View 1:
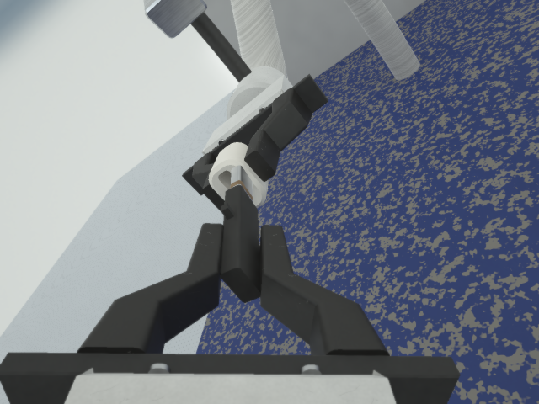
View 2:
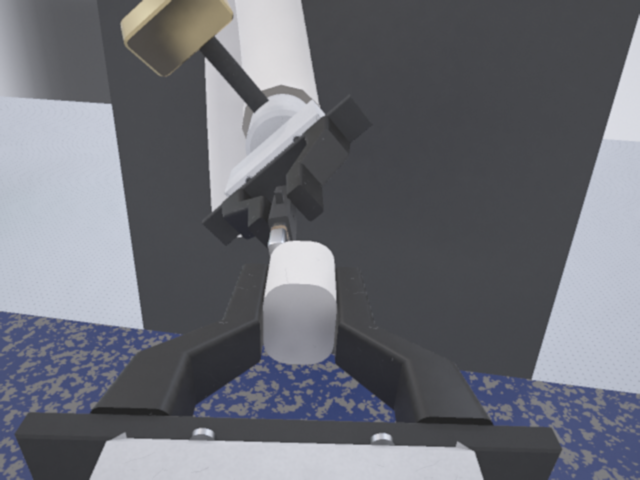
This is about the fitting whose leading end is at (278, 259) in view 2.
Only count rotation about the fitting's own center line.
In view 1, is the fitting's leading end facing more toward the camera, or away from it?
away
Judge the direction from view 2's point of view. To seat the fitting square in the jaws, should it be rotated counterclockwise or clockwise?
counterclockwise
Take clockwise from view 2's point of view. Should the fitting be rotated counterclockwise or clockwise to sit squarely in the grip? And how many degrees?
31° counterclockwise
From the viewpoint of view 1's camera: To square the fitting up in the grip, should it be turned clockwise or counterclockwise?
clockwise
